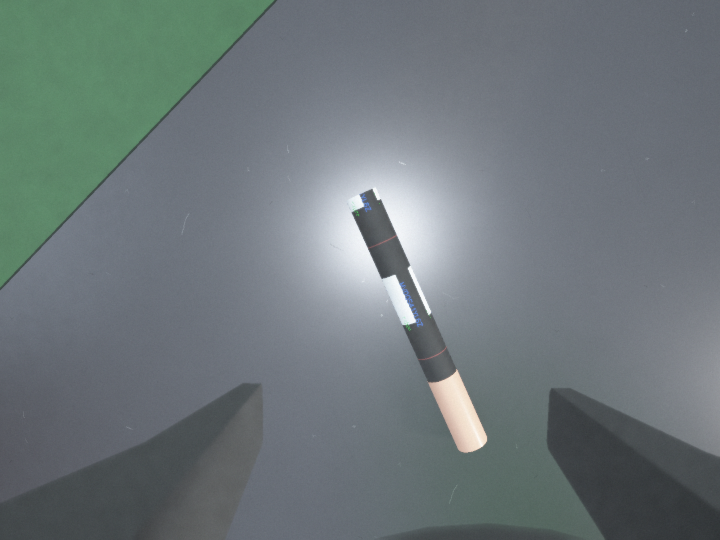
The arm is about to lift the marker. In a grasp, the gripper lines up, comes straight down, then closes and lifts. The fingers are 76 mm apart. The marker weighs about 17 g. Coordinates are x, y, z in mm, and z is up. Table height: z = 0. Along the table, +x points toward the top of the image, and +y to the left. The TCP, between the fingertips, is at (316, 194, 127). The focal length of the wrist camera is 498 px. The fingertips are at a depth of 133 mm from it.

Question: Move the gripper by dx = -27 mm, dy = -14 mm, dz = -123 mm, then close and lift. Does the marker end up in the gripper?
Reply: Yes

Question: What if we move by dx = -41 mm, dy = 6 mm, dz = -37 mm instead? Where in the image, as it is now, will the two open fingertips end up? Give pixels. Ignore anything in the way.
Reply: (269, 480) and (486, 484)

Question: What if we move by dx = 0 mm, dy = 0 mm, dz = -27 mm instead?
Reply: (280, 378) and (518, 382)

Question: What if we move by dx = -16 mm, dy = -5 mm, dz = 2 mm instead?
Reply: (282, 472) and (568, 477)

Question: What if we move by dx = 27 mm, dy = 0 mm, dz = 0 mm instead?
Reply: (259, 311) and (552, 315)
